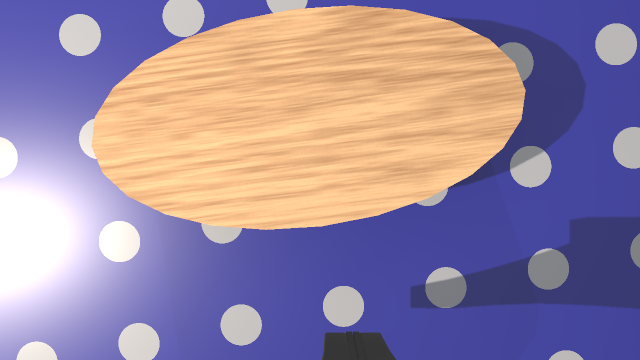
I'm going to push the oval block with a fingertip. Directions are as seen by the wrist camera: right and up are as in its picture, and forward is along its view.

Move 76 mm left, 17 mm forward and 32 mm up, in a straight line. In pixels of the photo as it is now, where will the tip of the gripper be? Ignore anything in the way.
[127, 233]

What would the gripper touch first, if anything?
Nothing
